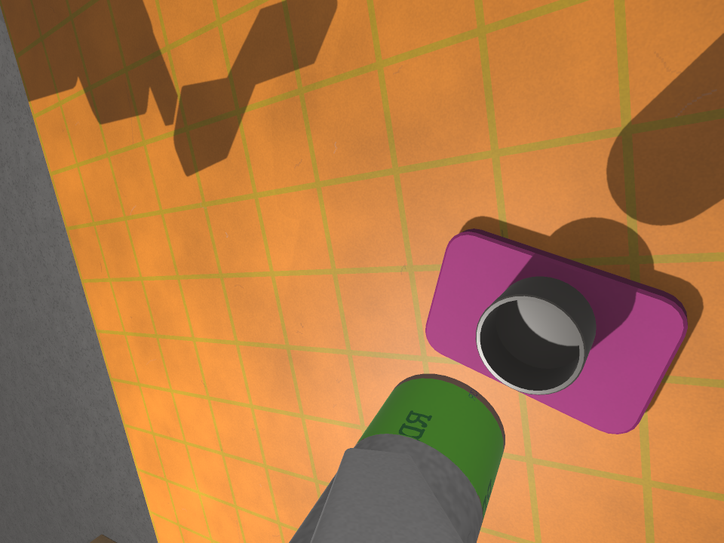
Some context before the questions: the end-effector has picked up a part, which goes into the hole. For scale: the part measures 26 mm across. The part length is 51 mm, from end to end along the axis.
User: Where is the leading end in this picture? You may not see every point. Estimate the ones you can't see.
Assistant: (443, 424)

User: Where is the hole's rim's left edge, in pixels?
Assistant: (480, 334)

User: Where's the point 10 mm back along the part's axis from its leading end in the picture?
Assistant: (428, 456)

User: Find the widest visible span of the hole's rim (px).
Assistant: 104

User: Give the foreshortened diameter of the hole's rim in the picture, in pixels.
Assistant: 86

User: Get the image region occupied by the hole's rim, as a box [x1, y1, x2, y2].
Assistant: [480, 300, 579, 390]

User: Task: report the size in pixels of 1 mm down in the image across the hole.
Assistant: 3.2

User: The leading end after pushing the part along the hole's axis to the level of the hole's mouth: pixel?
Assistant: (503, 347)

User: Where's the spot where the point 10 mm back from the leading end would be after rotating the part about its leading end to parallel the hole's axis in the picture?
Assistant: (423, 450)

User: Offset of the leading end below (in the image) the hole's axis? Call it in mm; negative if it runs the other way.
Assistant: 2

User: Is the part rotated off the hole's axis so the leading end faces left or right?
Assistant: left

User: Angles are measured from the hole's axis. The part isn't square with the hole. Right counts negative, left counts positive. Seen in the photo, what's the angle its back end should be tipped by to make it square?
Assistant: 5.8°

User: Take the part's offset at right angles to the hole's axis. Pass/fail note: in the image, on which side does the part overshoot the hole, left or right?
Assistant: Left

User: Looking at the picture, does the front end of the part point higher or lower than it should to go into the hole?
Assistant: higher

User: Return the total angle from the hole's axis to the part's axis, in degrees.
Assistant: 8.8
